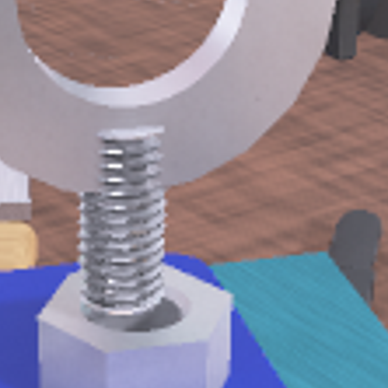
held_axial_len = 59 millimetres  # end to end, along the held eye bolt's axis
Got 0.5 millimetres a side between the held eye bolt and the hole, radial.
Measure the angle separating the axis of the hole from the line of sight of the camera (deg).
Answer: 62.6°
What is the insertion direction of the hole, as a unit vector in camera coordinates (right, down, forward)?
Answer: [0.02, 0.83, 0.56]
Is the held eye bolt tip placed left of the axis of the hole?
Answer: Yes
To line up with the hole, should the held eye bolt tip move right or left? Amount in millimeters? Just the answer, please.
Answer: Right, 1.8 mm
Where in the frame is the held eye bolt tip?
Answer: [120, 297]
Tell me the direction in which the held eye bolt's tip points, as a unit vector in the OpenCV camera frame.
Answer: [-0.01, 0.83, 0.56]
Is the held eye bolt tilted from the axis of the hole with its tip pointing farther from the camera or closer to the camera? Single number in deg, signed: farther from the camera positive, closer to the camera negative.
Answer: -0.6
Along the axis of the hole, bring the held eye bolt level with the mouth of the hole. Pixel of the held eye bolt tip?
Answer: [120, 311]
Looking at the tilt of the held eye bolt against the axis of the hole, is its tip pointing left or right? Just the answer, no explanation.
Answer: Left
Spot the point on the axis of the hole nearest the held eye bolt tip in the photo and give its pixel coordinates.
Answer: [135, 291]
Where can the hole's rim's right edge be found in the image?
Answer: [181, 305]
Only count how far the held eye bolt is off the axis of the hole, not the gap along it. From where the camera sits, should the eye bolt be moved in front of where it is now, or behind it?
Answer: behind
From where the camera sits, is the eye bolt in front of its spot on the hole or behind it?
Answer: in front
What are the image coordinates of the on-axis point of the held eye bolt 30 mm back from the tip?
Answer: [125, 43]
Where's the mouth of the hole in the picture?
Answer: [135, 305]
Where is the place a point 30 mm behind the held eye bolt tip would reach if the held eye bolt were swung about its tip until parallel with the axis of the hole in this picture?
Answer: [118, 44]
